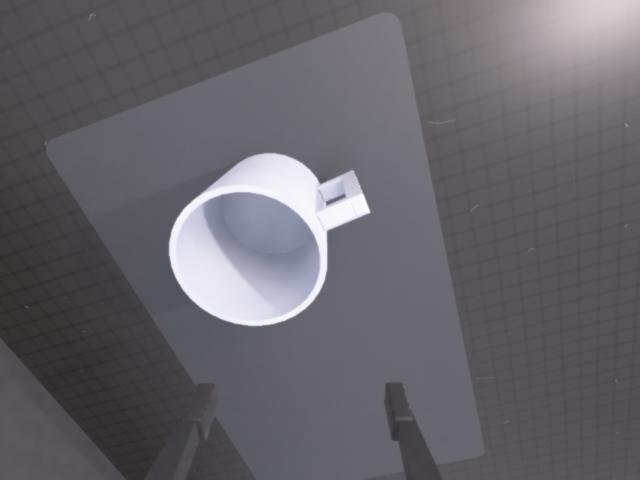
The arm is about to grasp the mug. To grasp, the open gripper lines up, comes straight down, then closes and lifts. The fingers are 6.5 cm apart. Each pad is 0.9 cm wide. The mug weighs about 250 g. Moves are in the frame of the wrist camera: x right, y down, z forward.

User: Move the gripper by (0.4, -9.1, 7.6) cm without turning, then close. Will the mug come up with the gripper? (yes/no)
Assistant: yes

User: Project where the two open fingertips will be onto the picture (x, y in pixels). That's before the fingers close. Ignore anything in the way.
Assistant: (261, 188) and (367, 187)

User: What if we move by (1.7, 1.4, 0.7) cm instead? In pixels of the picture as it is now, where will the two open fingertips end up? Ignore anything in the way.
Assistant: (263, 418) and (421, 417)

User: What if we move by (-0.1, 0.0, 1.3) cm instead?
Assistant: (222, 379) and (375, 379)
